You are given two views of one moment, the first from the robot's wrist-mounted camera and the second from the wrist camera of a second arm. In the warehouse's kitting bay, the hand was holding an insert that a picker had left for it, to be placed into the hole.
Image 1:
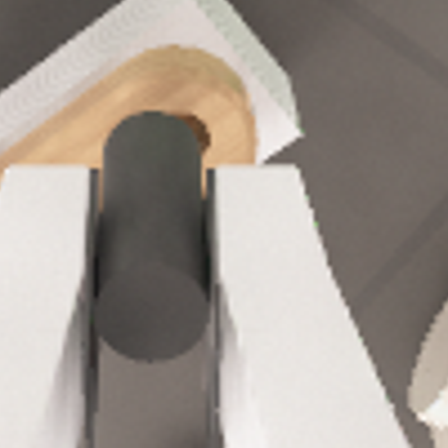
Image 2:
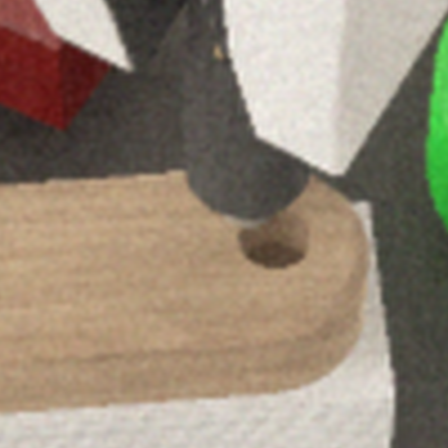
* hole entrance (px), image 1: [181, 139]
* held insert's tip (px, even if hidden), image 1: [151, 139]
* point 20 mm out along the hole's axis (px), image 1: [184, 201]
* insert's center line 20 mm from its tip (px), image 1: [151, 202]
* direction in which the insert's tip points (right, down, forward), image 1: [0.00, -0.43, 0.91]
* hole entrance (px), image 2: [275, 238]
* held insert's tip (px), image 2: [247, 204]
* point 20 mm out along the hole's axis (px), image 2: [279, 108]
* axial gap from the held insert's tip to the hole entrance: 2 mm
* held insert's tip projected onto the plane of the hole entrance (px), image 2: [247, 216]
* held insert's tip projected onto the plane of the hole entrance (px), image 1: [151, 133]
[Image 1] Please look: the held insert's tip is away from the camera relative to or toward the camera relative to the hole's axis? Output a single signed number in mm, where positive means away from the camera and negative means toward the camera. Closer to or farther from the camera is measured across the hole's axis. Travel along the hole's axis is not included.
-1
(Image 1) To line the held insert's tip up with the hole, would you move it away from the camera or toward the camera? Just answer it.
away
